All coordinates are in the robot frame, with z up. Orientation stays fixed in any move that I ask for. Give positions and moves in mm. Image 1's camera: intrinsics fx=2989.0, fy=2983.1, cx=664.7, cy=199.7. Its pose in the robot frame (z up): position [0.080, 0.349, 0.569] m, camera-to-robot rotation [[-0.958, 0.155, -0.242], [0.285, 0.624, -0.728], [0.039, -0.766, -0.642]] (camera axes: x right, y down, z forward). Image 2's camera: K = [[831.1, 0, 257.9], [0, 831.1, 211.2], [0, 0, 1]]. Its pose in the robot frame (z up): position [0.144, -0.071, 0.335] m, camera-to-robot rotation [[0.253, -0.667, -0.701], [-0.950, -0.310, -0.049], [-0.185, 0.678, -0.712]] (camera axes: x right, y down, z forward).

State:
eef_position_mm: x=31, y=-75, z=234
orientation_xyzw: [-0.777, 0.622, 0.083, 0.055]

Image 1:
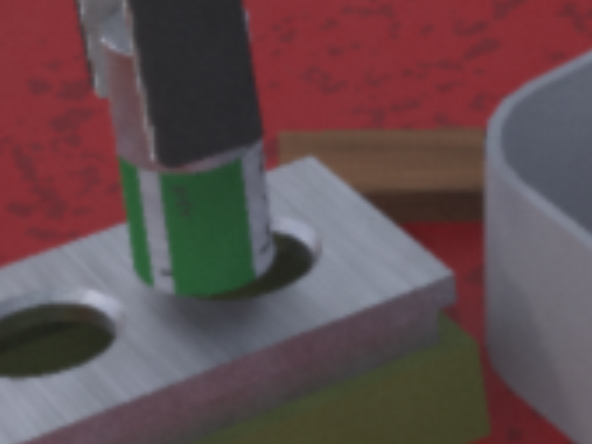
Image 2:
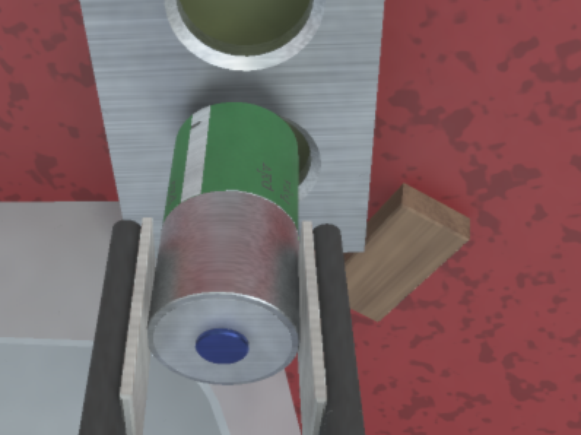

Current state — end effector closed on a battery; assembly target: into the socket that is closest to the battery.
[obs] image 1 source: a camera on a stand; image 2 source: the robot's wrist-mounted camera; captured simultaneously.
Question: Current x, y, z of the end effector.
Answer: x=31, y=-75, z=234
